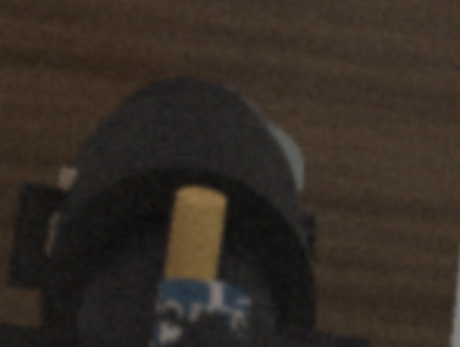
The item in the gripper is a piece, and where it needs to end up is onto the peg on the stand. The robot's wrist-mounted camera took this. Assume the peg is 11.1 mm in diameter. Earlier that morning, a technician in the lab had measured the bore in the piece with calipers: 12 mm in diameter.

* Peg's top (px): (260, 171)
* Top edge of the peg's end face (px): (260, 126)
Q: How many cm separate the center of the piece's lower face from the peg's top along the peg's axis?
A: Can't tell exactly from nearly end-on: roughly 0 to 1.5 cm. A side view would settle it.
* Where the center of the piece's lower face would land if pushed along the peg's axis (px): (180, 162)
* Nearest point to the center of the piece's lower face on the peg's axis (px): (263, 174)
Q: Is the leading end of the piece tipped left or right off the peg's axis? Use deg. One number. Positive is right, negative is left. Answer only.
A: 7.0
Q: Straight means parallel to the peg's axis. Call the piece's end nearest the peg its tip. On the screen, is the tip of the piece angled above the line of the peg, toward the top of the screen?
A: Yes
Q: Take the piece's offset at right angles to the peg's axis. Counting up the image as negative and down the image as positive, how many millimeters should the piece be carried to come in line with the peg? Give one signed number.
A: +1 mm
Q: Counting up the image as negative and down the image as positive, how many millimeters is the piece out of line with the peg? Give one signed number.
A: -1 mm
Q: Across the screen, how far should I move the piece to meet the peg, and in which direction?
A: 10 mm to the right
